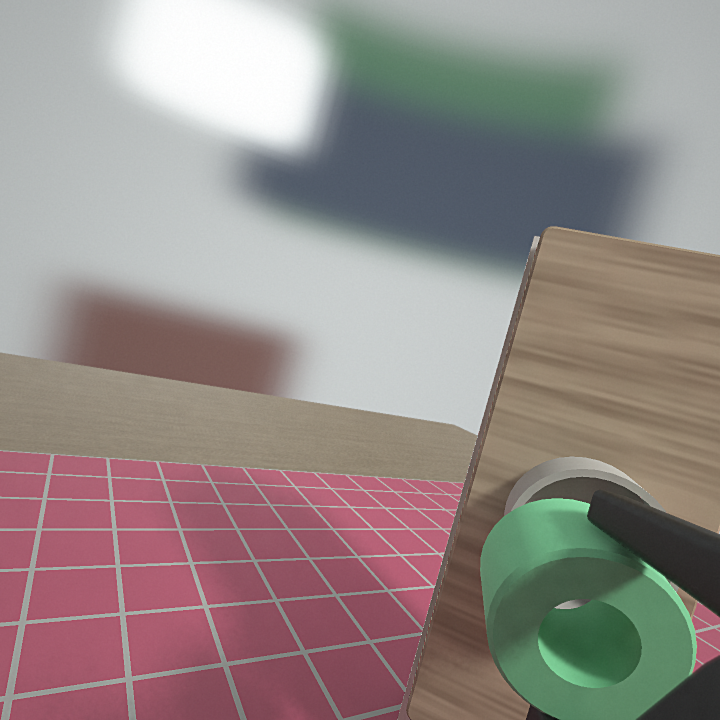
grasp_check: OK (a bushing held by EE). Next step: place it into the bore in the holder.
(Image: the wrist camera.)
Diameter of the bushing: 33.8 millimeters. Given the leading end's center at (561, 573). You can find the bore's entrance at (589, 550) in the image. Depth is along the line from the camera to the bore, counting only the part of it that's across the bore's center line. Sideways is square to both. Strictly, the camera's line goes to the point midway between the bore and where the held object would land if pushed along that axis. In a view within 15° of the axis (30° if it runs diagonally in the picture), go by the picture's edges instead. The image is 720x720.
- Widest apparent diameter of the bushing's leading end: 169 px
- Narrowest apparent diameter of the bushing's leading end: 145 px
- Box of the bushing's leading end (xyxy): [480, 498, 647, 645]
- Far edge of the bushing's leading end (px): (589, 644)
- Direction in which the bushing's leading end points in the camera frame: [0.21, -0.12, 0.97]
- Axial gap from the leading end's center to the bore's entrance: 11.0 mm
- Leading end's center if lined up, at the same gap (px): (599, 570)
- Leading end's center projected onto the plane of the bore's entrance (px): (554, 553)
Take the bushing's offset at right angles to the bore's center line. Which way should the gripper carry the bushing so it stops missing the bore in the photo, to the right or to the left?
It should carry it to the right.
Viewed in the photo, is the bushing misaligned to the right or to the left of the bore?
Left
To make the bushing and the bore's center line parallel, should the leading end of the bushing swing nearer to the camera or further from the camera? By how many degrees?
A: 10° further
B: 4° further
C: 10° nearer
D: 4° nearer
A
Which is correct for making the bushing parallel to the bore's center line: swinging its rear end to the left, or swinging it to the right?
Left
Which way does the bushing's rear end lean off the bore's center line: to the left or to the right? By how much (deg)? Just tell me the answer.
2° right
